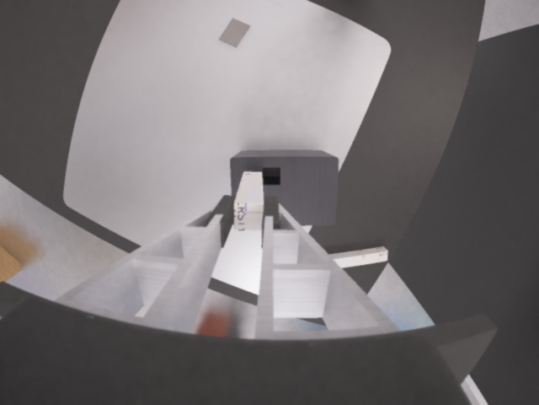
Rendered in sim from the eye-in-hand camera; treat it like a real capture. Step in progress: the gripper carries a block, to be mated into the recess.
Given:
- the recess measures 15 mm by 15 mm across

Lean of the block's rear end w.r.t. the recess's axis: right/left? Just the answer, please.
right
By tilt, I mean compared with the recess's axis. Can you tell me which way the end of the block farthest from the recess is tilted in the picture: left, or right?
Right
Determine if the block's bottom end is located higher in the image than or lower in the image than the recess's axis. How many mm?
1 mm lower
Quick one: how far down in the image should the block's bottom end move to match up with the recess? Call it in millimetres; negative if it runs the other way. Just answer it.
-1
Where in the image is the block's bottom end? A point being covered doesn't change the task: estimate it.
(252, 180)
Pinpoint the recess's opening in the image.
(271, 176)
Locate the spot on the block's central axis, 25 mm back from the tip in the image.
(251, 188)
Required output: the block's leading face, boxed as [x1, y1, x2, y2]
[243, 171, 261, 189]
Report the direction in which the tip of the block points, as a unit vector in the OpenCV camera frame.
[-0.04, -0.29, 0.95]
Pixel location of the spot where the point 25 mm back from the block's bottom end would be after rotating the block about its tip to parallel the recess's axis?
(249, 187)
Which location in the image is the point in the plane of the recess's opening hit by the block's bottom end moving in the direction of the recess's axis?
(253, 177)
